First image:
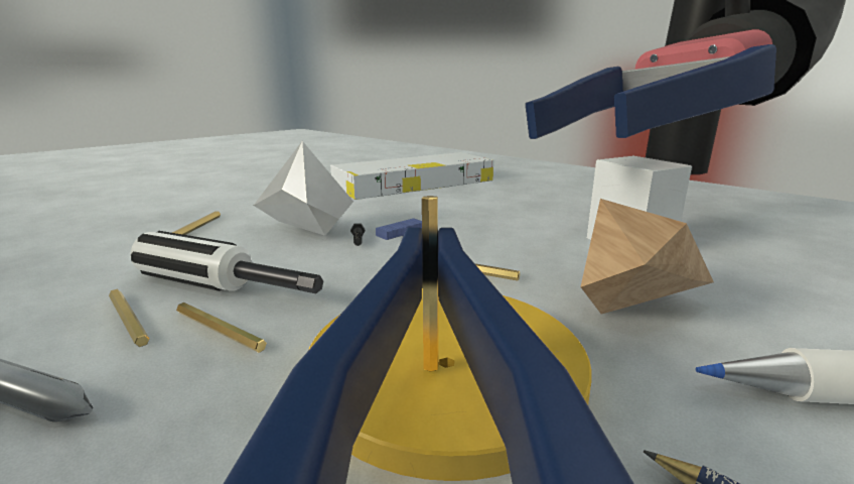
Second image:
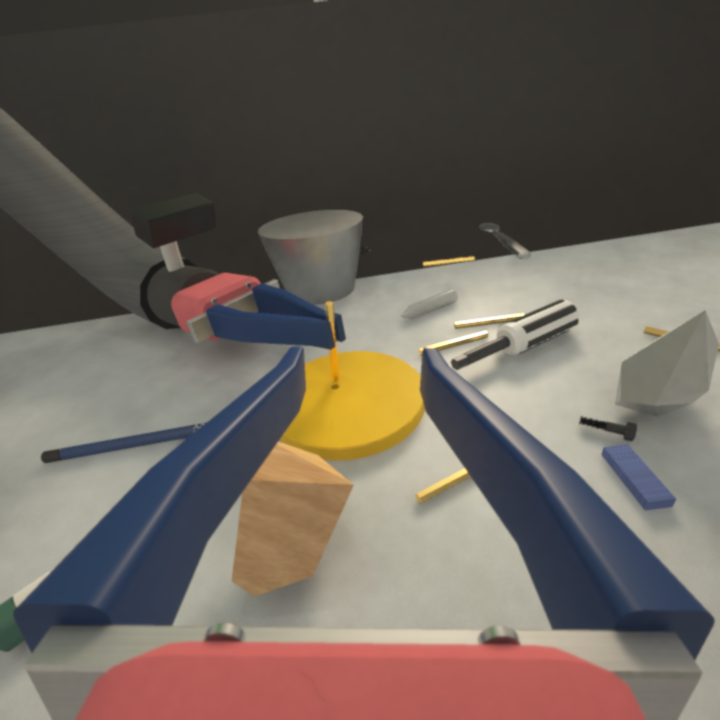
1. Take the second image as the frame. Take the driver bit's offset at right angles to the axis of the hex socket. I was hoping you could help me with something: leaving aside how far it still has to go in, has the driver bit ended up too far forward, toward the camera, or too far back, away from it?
back

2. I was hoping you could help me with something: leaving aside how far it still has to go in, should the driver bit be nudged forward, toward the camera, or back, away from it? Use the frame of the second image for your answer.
forward

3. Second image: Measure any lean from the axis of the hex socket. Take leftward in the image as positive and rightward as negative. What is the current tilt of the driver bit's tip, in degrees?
4°

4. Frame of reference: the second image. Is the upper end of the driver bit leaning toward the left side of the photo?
No

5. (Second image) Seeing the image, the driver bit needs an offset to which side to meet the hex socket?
The left

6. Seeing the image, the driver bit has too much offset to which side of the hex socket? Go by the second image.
The right

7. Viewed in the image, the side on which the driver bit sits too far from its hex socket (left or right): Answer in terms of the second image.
Right

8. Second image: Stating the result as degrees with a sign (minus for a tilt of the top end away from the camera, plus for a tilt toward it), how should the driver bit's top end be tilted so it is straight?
-4°

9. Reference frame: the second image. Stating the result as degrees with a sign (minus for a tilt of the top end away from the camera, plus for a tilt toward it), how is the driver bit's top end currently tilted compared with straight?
+4°

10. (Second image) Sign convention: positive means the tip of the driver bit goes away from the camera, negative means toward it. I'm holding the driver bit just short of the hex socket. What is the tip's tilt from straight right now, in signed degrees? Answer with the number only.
4
